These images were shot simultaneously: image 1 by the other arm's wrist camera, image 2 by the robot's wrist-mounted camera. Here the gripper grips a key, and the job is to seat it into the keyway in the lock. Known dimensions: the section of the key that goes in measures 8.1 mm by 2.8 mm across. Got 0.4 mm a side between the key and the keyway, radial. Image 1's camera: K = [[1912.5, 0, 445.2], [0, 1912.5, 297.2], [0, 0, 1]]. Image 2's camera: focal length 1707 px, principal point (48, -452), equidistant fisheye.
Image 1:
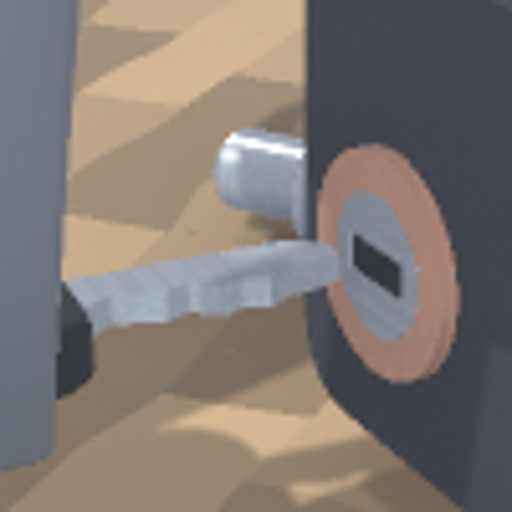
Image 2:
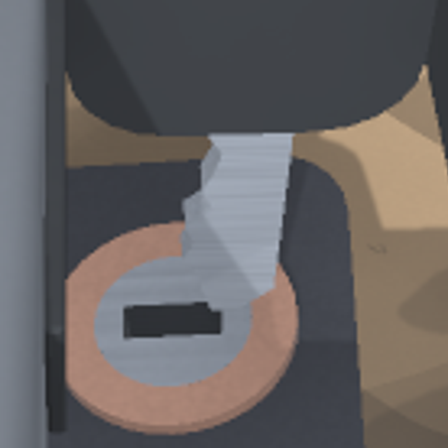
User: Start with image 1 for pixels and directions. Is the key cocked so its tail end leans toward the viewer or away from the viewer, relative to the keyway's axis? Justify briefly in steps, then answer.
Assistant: Leading end at (334, 262)
20 mm back along its center line: (126, 301)
If it were straight, that would be at (137, 308)
The difference has a component of 11.1 px away from the viewer
At about 4.13 px/mm, that's 11.1 / 4.13 = 2.7 mm
Its tail end leans asin(2.7 / 20) = 8° that way, so its leading end points toward the viewer
Answer: Away
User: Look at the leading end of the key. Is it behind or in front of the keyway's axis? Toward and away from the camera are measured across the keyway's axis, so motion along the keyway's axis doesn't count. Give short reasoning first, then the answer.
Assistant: Image 1: leading end at (334, 262), keyway at (376, 266)
Image 2: leading end at (223, 296), keyway at (172, 320)
Let g be the gap along the axis, d the offset away from image 1's camera, and s the offset downward in image 1
s ≈ -1.2 mm
In image 1 it looks 3.8 mm out along the axis: 0.88 g + 0.48 d = 3.8
In image 2 it looks 4.8 mm across the axis (right is positive): 0.95 d - 0.31 s = 4.8
Solving: g = 1.8 mm, d = 4.7 mm
Answer: Behind
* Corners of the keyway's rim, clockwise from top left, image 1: (352, 231), (402, 265), (402, 301), (352, 266)
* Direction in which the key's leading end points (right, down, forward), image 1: [0.90, -0.18, 0.38]
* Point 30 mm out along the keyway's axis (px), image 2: (131, 111)
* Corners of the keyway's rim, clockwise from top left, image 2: (123, 306), (222, 300), (223, 333), (122, 339)
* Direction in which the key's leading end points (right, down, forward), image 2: [0.02, 0.87, 0.50]
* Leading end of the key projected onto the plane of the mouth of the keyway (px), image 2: (225, 307)
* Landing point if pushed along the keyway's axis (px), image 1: (350, 258)
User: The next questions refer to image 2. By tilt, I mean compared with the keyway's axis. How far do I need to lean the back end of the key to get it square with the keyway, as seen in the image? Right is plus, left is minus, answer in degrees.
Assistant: -8°
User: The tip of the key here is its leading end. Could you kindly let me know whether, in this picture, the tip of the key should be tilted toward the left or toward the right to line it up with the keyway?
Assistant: The tip should be tilted toward the right.
